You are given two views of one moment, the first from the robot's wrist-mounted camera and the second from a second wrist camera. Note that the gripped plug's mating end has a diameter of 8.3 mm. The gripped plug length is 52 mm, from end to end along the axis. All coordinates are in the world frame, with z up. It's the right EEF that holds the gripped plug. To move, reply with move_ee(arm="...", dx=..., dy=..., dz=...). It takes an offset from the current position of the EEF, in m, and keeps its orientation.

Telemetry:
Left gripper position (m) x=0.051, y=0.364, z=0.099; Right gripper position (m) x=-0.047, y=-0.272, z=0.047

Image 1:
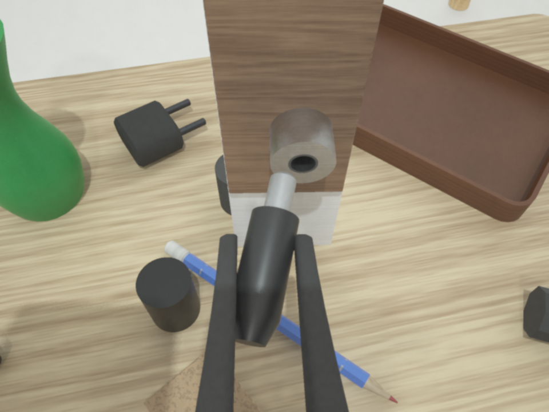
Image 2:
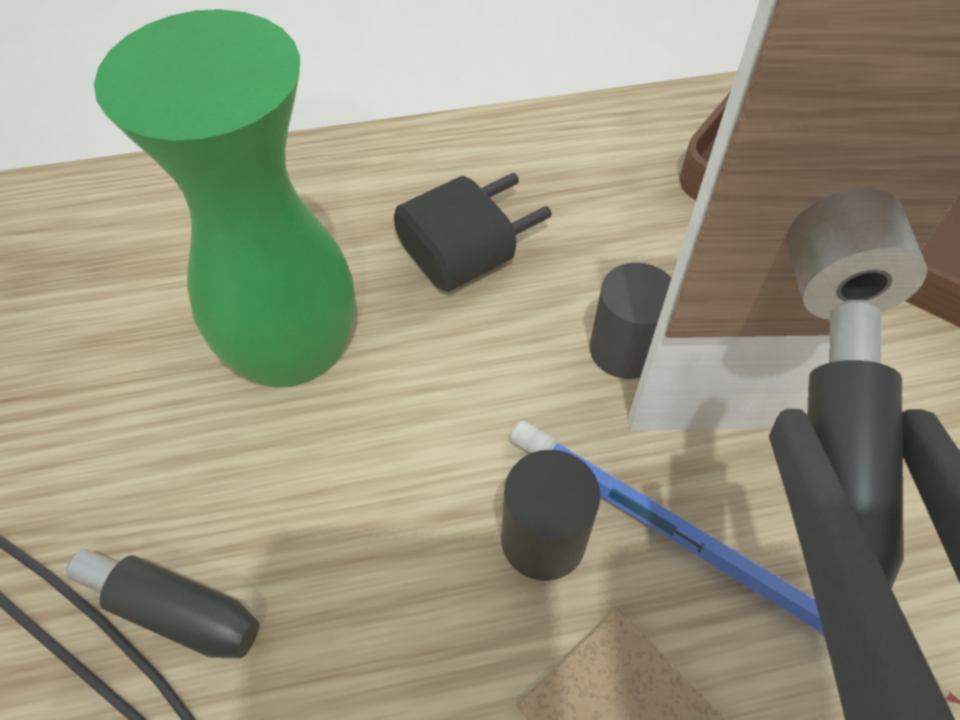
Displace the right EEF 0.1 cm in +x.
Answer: move_ee(arm="right", dx=0.001, dy=0.000, dz=0.000)
